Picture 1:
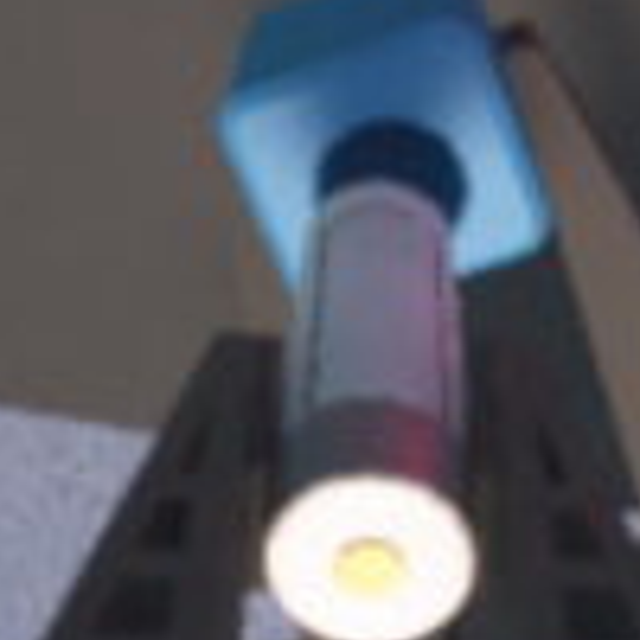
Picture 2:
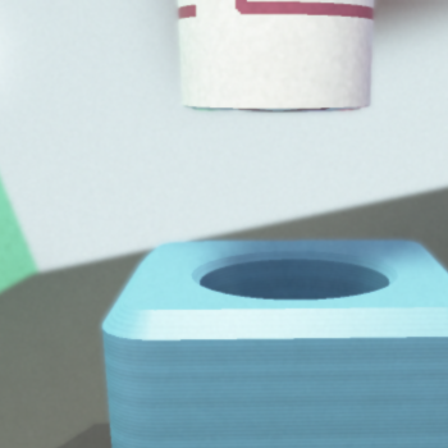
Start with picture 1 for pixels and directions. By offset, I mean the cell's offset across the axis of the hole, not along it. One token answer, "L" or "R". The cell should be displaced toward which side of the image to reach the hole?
R
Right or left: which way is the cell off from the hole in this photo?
It's off to the left.
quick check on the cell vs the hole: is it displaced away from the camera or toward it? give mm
away from the camera, 1 mm
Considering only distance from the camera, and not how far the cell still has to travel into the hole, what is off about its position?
It is too far from the camera
